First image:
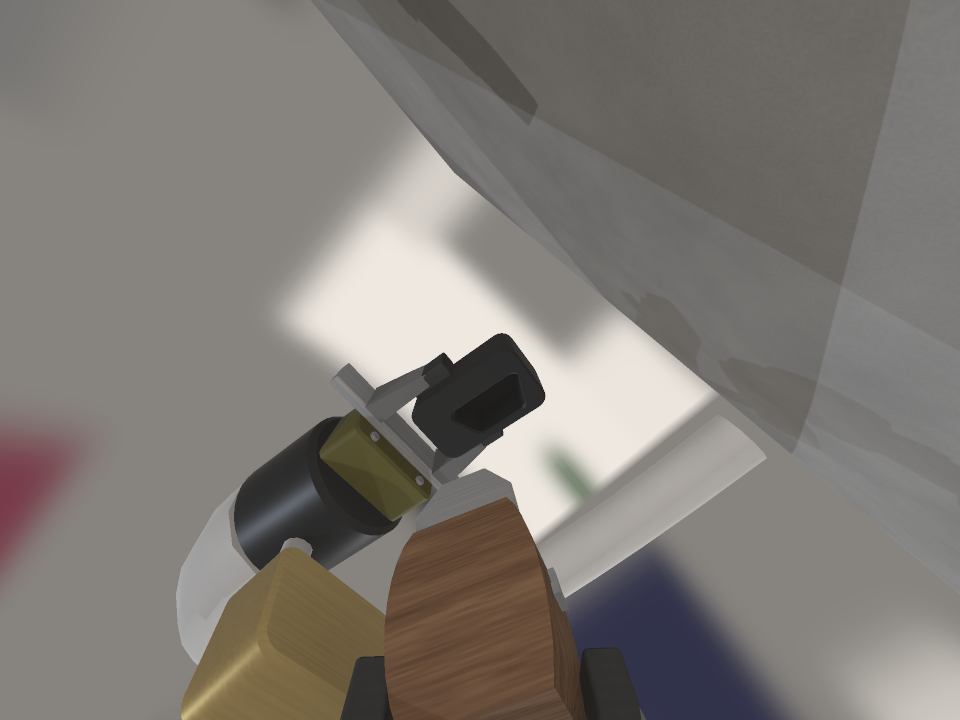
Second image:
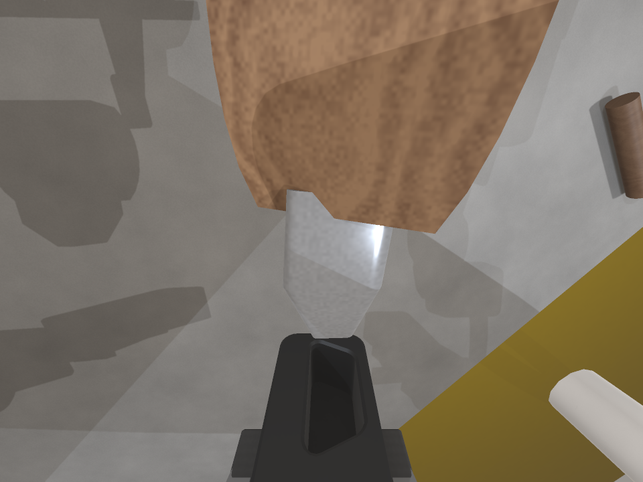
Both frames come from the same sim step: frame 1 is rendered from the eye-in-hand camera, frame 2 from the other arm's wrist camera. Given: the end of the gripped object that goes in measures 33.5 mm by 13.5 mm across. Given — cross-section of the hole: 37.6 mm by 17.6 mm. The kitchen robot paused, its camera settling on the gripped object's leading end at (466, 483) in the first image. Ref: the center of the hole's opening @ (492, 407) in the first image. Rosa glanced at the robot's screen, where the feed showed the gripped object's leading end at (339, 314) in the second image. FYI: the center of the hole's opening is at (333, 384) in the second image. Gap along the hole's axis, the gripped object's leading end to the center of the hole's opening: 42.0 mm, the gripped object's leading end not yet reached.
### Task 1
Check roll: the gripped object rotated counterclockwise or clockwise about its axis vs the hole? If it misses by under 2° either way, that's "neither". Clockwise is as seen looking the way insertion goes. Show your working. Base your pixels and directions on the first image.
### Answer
Across its tip, its midline runs from (445, 491) to (487, 474)
Matched to the hole, that would run from (448, 495) to (485, 470)
So it's rolled about 15° clockwise
Answer: Clockwise
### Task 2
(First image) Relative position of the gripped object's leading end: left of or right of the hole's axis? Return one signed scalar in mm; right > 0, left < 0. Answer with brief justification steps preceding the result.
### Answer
Tip at (466, 483), hole at (492, 407)
Gap along the axis ≈ 42.0 mm
Pushed straight in, it lands at (468, 423)
Its miss has a component of 25.0 px left
Scale that way ≈ 2.1 px/mm
Offset = 25.0 / 2.1 = 11.9 mm
Answer: -11.9
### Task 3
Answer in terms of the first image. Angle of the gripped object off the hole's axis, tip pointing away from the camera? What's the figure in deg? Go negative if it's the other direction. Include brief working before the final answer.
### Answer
Tip at (466, 483)
50 mm back along its center line: (484, 631)
If it were straight, that would be at (462, 628)
The difference has a component of 5.1 px farther from the camera
At about 2.76 px/mm, that's 5.1 / 2.76 = 1.8 mm
Its rear end leans asin(1.8 / 50) = 2° that way, so its tip points closer to the camera
Answer: -2
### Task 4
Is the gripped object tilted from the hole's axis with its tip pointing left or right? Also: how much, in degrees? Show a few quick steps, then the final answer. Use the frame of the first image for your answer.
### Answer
Tip at (466, 483)
50 mm back along its center line: (484, 631)
If it were straight, that would be at (462, 628)
The difference has a component of 21.9 px right
At about 4.21 px/mm, that's 21.9 / 4.21 = 5.2 mm
Its rear end leans asin(5.2 / 50) = 6° that way, so its tip points left
Answer: Left, 6°
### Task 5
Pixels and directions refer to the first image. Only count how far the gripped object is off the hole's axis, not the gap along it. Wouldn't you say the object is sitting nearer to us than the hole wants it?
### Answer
No
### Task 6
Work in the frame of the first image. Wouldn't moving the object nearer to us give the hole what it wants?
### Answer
Yes
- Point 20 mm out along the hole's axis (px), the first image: (495, 430)
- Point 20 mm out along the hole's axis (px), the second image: (334, 340)
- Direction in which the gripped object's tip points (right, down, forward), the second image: [-0.09, 0.94, 0.32]
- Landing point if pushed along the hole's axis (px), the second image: (335, 433)
